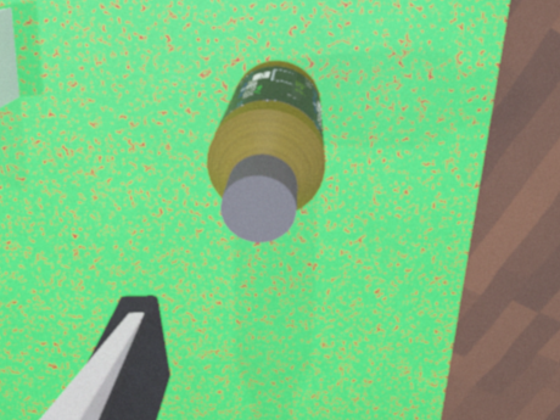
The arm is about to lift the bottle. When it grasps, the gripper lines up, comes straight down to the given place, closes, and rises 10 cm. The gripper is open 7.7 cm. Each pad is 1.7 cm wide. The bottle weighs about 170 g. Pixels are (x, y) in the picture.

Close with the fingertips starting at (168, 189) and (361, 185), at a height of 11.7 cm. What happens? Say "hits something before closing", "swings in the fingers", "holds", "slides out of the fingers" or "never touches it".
holds
